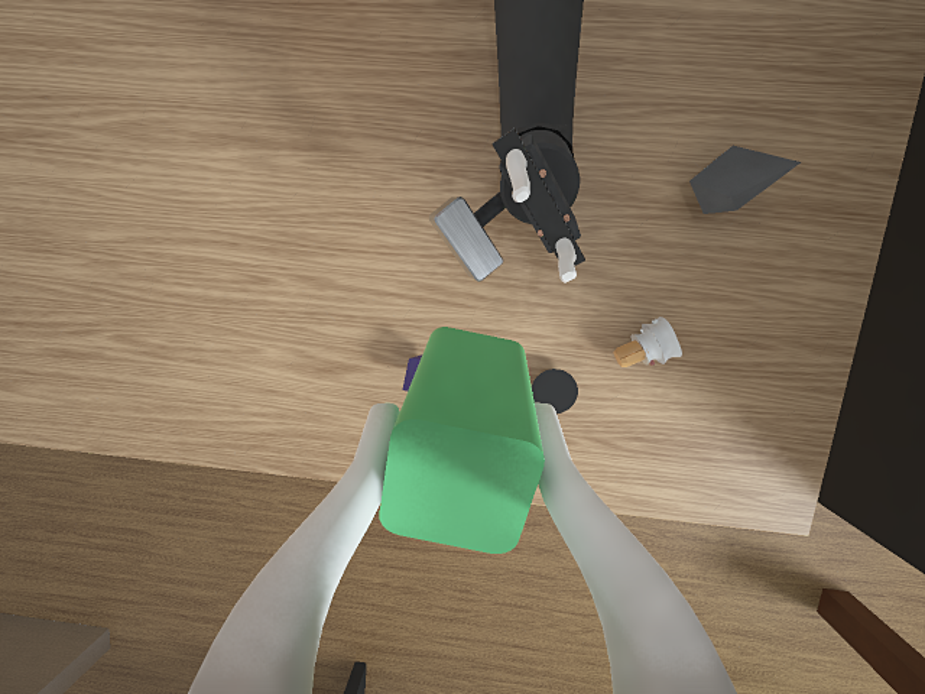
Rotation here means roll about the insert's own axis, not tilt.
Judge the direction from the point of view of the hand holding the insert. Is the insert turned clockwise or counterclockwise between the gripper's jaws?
clockwise
